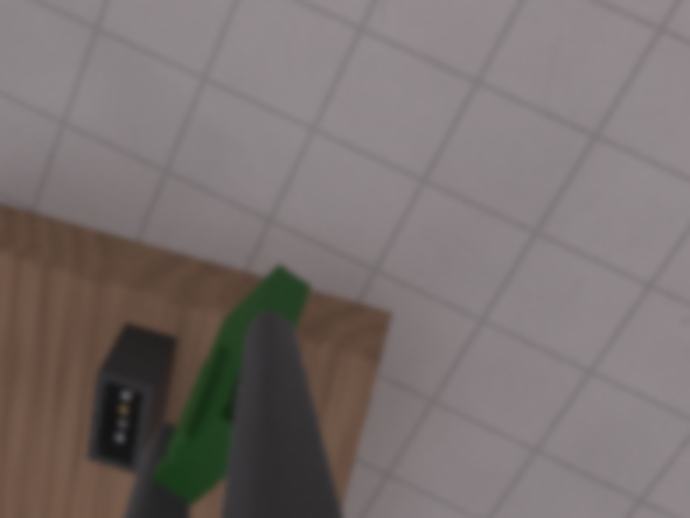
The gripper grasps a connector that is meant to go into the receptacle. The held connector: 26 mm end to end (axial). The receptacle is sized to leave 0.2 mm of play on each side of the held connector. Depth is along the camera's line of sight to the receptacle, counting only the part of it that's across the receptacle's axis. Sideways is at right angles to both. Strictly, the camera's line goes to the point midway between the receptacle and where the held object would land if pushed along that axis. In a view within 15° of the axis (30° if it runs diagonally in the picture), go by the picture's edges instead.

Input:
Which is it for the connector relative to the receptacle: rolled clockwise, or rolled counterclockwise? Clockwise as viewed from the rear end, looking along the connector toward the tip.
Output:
clockwise

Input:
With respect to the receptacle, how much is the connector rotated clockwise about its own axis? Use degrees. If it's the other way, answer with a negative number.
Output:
26.0

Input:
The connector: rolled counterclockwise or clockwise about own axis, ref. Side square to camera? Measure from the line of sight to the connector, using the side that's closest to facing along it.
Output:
clockwise

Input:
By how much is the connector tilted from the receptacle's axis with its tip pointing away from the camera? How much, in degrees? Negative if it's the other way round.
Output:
-8.1

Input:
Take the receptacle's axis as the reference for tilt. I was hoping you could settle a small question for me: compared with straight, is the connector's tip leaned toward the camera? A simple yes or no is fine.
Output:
Yes

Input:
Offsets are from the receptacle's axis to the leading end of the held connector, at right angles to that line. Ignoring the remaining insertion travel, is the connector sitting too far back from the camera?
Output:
No.

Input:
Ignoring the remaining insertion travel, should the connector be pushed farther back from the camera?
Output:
Yes.
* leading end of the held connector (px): (266, 301)
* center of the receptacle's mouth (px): (118, 424)
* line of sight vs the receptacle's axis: 43.9 deg
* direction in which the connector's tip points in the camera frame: [0.29, -0.54, 0.79]
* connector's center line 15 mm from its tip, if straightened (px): (236, 376)
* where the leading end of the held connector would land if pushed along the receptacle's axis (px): (270, 294)
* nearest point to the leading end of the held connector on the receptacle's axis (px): (114, 432)
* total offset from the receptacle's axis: 31.9 mm
